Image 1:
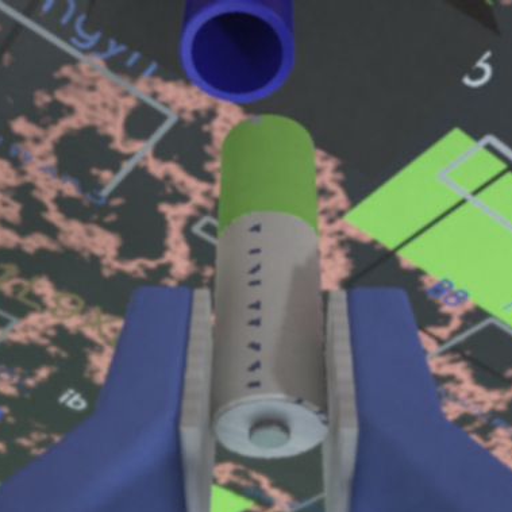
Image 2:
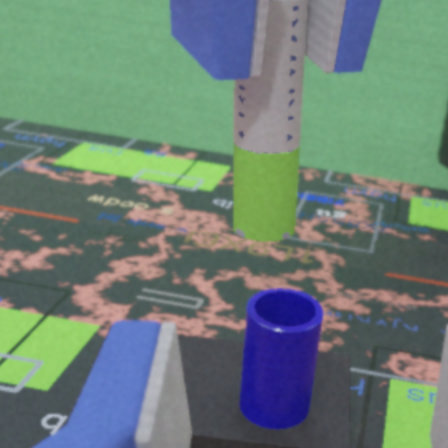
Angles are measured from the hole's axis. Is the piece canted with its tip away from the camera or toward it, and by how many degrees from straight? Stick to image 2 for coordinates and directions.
Tip toward the camera, 4°
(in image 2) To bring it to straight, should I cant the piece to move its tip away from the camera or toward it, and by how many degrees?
Tip away from the camera, 4°
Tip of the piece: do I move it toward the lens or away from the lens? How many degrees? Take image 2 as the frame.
Away from the lens, 4°
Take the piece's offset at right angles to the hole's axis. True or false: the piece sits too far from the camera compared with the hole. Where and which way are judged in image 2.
True
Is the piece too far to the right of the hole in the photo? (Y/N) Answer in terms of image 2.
N
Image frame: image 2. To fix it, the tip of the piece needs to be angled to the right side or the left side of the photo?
It needs to be angled to the left side.
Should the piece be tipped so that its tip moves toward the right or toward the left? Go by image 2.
Its tip should move toward the left.
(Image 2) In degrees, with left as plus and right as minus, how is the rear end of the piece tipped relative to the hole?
+3°
